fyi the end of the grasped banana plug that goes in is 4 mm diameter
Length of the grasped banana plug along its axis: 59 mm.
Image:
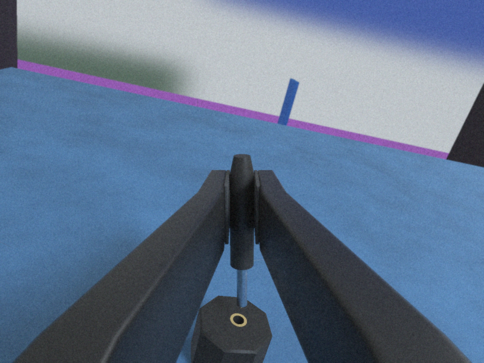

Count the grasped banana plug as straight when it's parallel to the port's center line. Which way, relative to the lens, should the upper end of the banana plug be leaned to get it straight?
Toward the lens
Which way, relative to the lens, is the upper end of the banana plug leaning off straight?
Away from the lens
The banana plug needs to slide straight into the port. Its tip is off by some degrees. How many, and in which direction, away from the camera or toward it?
3 degrees, toward the camera.
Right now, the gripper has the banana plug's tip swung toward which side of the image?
Right
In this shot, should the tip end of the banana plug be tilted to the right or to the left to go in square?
It should be tilted to the left.
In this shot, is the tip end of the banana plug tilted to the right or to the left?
It's tilted to the right.
